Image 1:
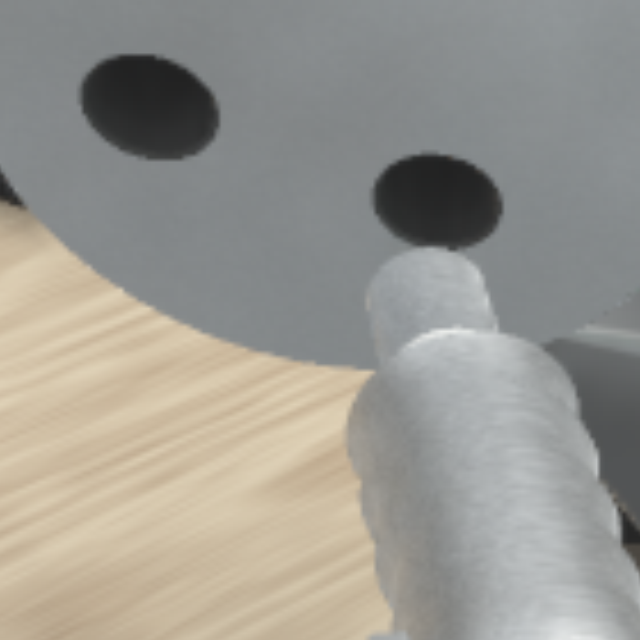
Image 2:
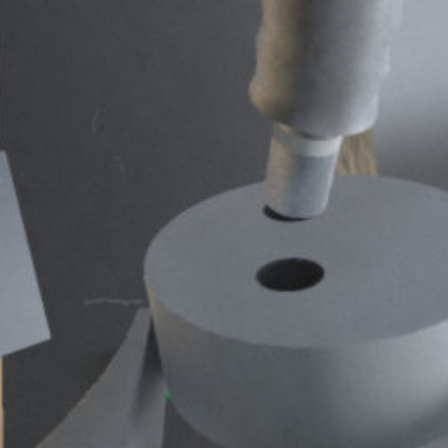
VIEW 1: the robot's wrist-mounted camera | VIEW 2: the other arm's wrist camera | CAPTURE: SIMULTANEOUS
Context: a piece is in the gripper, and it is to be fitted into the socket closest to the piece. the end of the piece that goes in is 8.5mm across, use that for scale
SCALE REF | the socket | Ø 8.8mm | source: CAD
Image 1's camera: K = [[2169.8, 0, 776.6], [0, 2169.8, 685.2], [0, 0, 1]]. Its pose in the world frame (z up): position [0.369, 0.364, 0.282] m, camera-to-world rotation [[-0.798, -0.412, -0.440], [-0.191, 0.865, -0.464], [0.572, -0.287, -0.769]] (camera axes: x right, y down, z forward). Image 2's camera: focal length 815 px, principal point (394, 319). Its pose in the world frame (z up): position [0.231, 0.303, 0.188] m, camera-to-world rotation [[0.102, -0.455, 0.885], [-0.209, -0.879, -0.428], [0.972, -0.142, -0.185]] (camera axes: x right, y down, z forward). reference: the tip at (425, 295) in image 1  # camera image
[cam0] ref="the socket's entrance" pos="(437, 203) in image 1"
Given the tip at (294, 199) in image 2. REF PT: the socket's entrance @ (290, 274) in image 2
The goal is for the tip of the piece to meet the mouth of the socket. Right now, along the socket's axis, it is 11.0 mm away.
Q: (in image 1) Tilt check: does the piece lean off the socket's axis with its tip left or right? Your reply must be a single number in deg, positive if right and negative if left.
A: -13
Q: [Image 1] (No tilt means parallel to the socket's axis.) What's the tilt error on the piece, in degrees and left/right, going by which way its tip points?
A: 13° left
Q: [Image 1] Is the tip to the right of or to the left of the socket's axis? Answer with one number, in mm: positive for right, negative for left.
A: 0
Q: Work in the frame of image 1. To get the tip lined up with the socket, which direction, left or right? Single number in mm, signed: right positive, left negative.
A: 0
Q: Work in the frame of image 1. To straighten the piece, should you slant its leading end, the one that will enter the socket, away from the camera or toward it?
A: toward
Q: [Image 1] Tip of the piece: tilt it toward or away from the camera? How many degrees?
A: Toward, 10°
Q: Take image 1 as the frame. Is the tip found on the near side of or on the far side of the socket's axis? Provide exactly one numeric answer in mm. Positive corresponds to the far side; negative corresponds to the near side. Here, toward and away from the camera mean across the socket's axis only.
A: -1
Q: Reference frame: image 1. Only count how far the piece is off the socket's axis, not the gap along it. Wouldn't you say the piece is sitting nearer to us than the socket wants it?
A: Yes
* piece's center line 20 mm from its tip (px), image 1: (478, 477)
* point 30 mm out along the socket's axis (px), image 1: (406, 515)
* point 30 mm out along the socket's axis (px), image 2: (272, 57)
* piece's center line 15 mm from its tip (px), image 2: (314, 99)
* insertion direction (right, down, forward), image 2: [0.00, 0.84, 0.55]
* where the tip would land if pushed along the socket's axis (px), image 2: (300, 271)
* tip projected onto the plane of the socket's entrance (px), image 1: (435, 188)
